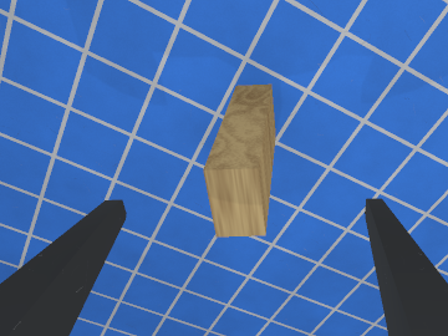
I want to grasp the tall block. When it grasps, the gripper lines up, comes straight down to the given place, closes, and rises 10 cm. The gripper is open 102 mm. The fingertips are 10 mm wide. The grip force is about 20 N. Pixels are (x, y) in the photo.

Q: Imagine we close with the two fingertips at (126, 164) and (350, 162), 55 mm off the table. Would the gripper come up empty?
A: No
